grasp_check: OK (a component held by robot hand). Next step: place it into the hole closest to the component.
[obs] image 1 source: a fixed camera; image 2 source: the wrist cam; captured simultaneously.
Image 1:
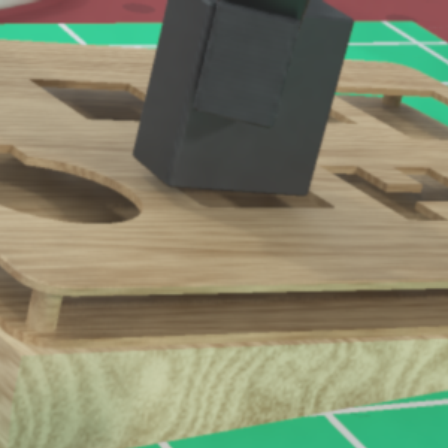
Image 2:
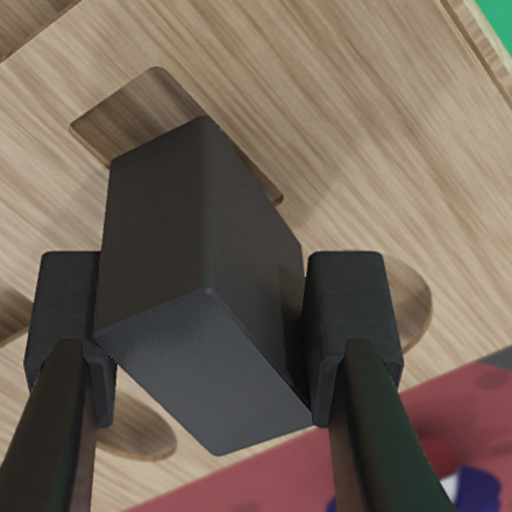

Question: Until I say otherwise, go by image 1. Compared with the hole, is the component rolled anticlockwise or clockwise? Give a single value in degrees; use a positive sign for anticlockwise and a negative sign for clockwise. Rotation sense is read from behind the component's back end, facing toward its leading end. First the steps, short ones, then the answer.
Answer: Across its leading end, its midline runs from (150, 171) to (286, 181)
Matched to the hole, that would run from (154, 175) to (281, 177)
So it's rolled about 7° clockwise
So: -7

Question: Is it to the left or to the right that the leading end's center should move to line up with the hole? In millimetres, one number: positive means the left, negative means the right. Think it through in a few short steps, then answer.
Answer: Leading end at (219, 176), hole at (246, 190)
Gap along the axis ≈ 2.9 mm
Pushed straight in, it lands at (216, 190)
Its miss has a component of 29.4 px to the left
Scale that way ≈ 5.16 px/mm
Offset = 29.4 / 5.16 = 5.7 mm
So: -5.7

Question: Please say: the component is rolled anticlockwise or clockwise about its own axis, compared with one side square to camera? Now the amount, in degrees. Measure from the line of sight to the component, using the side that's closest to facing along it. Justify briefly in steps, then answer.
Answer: Across its leading end, its midline runs from (150, 171) to (286, 181)
Square to the camera, that would run from (143, 158) to (296, 195)
So it's rolled about 31° anticlockwise
So: anticlockwise, 31°

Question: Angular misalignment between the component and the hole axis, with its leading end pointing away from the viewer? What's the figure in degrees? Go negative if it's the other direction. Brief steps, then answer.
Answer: If it were straight, the component would be seen about 74° from end-on
It's seen about 74° from end-on
Its back end leans 74 - 74 = 0°
So: 0

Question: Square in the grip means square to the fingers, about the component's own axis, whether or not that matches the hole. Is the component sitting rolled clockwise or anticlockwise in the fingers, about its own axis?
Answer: anticlockwise

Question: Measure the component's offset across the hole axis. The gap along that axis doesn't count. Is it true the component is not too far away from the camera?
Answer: Yes

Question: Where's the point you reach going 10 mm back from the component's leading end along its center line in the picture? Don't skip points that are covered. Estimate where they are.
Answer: (231, 127)

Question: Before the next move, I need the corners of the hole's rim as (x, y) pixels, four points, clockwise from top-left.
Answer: (153, 172), (284, 175), (338, 208), (204, 207)

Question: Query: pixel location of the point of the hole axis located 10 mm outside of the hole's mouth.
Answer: (258, 142)

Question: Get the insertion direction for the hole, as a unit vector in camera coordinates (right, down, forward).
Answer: [-0.20, 0.89, 0.41]

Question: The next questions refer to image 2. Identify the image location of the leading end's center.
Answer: (209, 205)

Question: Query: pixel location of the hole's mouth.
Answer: (179, 165)

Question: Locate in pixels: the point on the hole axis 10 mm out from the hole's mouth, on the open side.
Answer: (178, 208)

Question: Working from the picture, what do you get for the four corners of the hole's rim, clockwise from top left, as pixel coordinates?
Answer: (63, 128), (158, 61), (288, 199), (197, 251)

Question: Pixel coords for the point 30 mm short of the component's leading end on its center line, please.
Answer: (212, 353)

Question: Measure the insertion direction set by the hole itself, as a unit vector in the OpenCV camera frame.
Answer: [0.00, -0.72, 0.70]

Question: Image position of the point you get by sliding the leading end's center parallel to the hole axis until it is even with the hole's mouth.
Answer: (209, 193)
